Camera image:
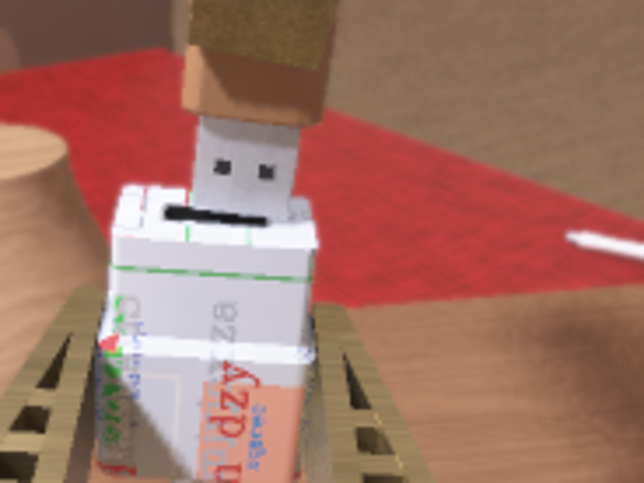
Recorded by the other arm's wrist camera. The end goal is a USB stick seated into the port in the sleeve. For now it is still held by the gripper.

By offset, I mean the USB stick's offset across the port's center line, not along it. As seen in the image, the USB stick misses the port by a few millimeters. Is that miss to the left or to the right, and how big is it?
To the right, 2.9 mm

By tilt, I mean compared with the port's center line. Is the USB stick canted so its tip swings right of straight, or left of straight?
Left
